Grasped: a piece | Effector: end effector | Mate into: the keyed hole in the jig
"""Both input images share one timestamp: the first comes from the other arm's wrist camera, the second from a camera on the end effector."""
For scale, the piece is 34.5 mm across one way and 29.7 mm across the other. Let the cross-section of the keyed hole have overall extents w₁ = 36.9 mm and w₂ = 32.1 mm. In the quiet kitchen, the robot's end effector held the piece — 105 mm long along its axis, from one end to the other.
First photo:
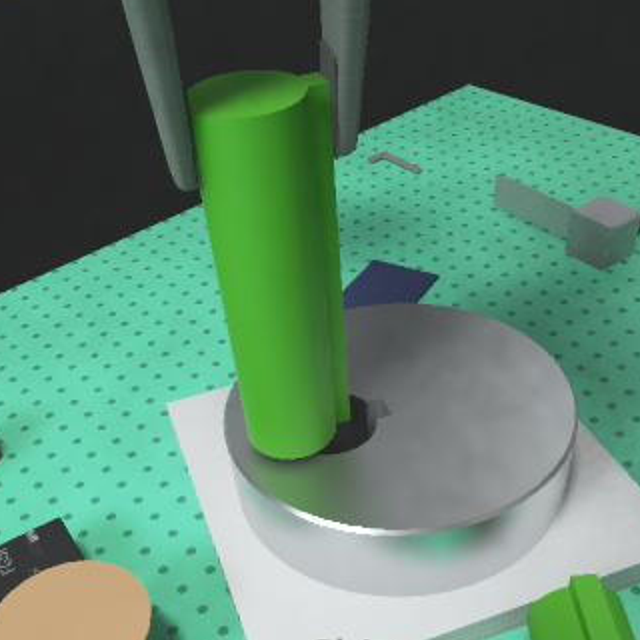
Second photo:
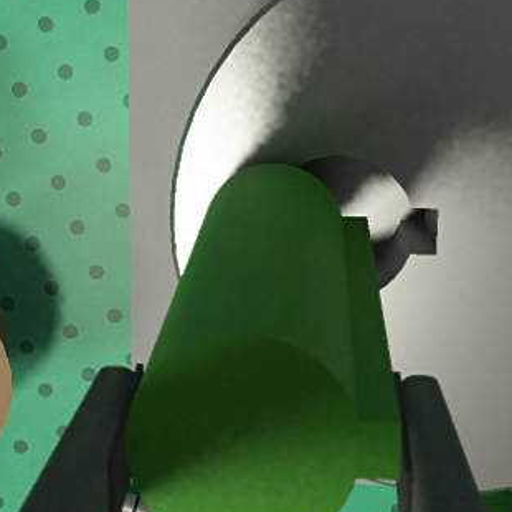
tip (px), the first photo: x=292, y=428
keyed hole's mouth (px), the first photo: x=330, y=422
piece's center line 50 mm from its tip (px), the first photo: x=274, y=298
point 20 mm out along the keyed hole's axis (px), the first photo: x=326, y=375
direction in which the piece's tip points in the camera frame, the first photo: [0.06, 0.66, 0.75]
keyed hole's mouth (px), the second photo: x=338, y=229
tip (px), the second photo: x=273, y=232
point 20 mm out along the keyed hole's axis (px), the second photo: x=339, y=254
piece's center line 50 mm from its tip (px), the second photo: x=262, y=307
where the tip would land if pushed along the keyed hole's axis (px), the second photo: x=273, y=229
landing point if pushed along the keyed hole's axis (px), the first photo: x=293, y=434

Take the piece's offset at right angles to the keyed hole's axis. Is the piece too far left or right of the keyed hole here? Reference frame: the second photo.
left

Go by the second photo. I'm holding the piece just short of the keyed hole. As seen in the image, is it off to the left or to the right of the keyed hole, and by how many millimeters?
To the left, 14 mm

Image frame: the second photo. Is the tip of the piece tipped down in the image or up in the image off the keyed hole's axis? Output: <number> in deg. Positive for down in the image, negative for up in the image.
-0.3

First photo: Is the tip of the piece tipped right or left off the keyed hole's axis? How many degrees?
left, 0.3 deg
